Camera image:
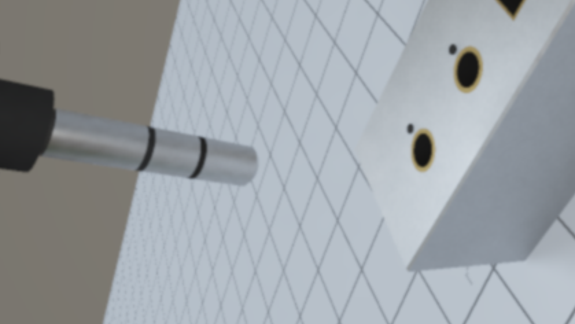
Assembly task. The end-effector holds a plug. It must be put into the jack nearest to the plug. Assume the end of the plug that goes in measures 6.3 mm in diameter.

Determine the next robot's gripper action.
Swing the plug's tail end 8° toward the bottom of the picture and 8° further from the camera, pivoting on its leading end. Move the plug 3.8 mm toward the top of the picture and 1.0 mm further from the camera. Then push it straight in.
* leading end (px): (251,167)
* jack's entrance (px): (422,150)
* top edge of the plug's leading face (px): (254,153)
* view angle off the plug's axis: 63°
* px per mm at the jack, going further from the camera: 2.9
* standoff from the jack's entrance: 33.5 mm
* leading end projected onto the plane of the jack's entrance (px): (425,170)
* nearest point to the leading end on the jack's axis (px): (251,143)
